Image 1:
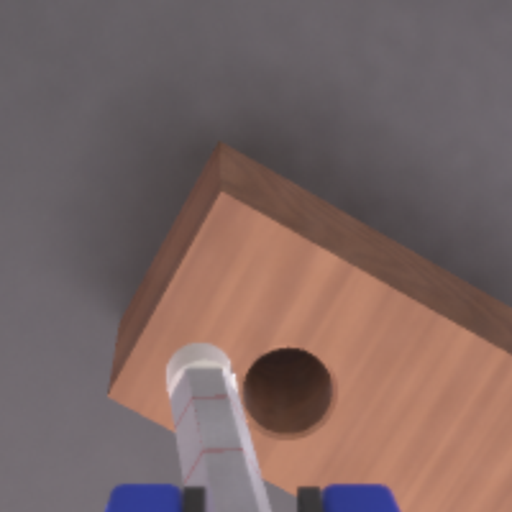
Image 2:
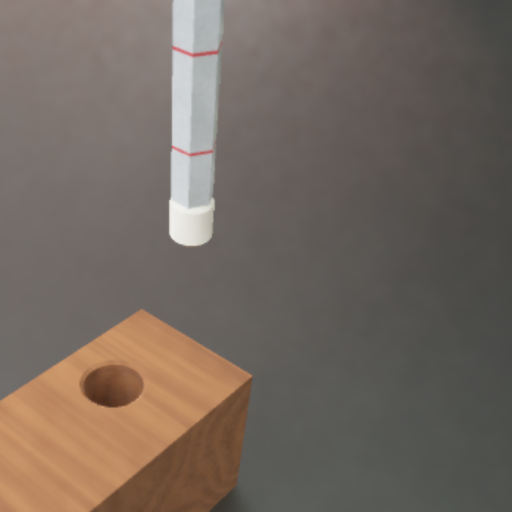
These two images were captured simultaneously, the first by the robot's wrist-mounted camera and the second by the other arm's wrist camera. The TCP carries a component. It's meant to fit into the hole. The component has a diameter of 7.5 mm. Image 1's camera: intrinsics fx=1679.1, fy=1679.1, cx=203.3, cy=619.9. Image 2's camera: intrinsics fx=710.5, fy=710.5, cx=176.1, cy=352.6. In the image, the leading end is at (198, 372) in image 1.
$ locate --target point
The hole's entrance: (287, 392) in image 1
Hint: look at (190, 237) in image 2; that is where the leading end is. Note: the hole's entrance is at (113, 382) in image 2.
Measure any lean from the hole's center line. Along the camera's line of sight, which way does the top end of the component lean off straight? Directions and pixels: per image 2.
Toward the camera

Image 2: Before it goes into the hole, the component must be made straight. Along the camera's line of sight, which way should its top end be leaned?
Away from the camera

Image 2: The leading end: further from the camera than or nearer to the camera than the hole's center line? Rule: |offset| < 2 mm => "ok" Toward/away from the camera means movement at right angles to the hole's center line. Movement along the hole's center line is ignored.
Further
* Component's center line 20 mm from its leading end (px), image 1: (212, 431)
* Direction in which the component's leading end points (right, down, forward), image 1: [-0.07, -0.44, 0.90]
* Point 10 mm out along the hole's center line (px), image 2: (112, 344)
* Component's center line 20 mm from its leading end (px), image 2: (194, 134)
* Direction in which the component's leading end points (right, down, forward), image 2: [-0.01, 0.69, 0.72]
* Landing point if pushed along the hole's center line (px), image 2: (184, 354)
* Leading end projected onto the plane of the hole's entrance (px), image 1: (199, 305)

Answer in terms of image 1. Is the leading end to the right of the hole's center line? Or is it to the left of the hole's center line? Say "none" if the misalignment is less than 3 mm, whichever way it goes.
Left

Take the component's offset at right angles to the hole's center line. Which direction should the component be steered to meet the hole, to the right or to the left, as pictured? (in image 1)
It should be steered to the right.

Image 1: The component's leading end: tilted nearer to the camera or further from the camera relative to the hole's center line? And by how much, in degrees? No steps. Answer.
1 degree nearer
